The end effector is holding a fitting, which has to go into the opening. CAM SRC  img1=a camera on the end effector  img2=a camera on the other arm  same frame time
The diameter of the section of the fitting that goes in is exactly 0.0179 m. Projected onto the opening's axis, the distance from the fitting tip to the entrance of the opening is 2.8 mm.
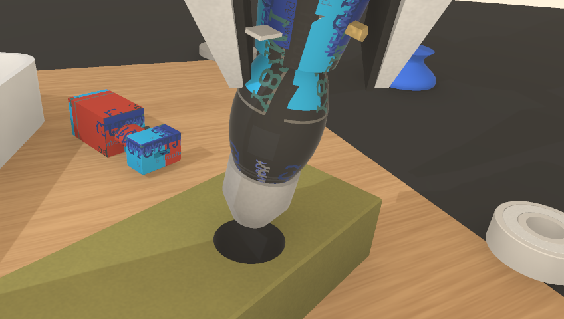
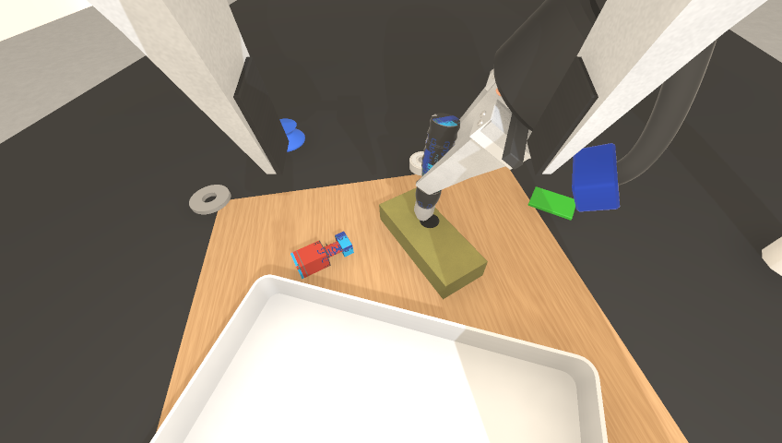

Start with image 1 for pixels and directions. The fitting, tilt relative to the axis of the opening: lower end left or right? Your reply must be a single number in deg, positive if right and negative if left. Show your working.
Lower end at (251, 214)
50 mm back along its center line: (301, 35)
If it were straight, that would be at (266, 22)
The difference has a component of 34.6 px right
At about 4.76 px/mm, that's 34.6 / 4.76 = 7.3 mm
Its back end leans asin(7.3 / 50) = 8° that way, so its lower end points left
Final answer: -8
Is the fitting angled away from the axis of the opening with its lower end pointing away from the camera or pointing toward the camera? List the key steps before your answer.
If it were straight, the fitting would be seen about 55° from end-on
It's seen about 49° from end-on
Its back end leans 55 - 49 = 6° toward the camera, so its lower end points away from the camera
Final answer: Away
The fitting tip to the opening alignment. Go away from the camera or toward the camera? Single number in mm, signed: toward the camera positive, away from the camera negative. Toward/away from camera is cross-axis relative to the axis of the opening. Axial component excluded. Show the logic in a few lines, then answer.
Image 1: lower end at (251, 214), opening at (249, 239)
Image 2: lower end at (422, 216), opening at (429, 220)
Let g be the gap along the axis, d the offset away from image 1's camera, and s the offset to the right in image 1
s ≈ -0.2 mm
In image 1 it looks 6.6 mm out along the axis: 0.78 g + 0.62 d = 6.6
In image 2 it looks -6.9 mm across the axis (right is positive): -0.98 d + 0.19 s = -6.9
Solving: g = 2.9 mm, d = 7.0 mm
Final answer: 7.0
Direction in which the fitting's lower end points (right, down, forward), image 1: [-0.24, 0.80, 0.54]
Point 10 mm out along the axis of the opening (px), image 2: (430, 213)
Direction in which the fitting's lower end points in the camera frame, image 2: [-0.11, 0.72, 0.68]
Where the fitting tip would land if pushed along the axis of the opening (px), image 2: (422, 218)
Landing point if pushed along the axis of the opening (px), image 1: (250, 222)
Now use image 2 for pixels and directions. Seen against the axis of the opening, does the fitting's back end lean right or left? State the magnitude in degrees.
Right, 7 deg
